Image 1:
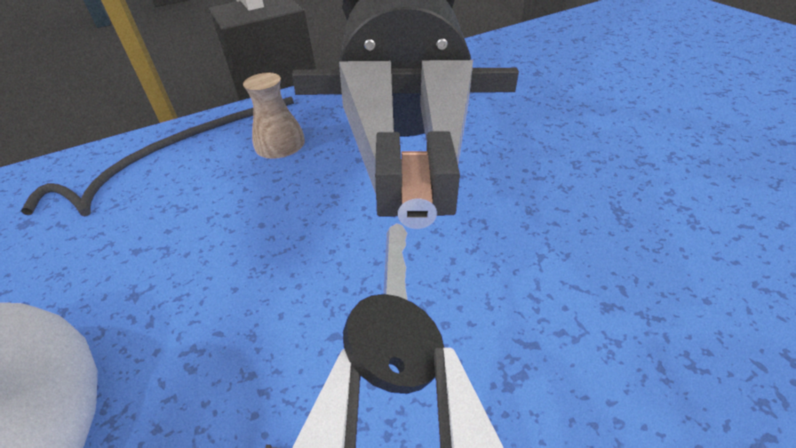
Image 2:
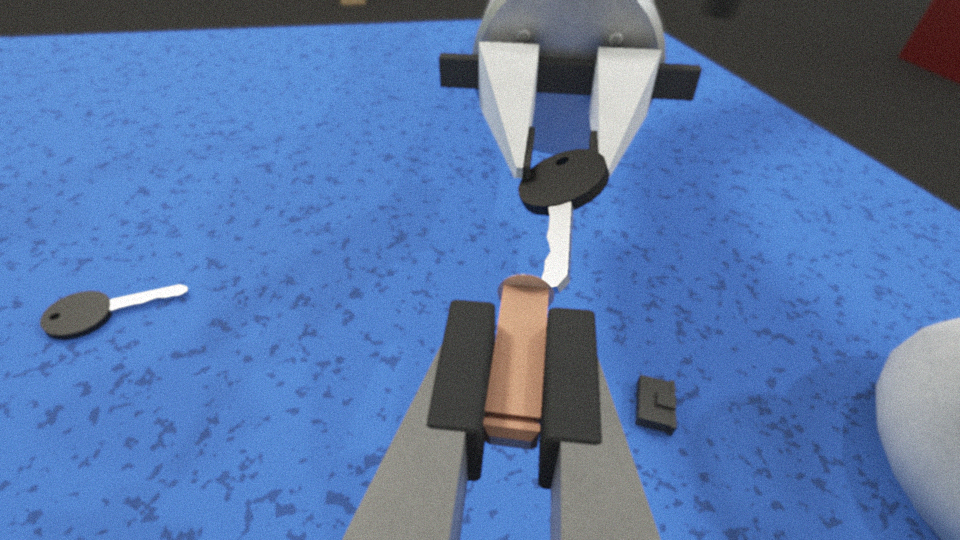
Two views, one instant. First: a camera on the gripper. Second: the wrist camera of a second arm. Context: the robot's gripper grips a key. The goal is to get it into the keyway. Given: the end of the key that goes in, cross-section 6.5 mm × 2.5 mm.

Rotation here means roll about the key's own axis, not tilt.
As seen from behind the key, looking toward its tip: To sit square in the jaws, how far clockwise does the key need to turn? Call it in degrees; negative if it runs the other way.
-23
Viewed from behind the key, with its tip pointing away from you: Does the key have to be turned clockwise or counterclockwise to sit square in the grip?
counterclockwise
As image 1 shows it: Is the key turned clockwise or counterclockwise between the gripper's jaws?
clockwise
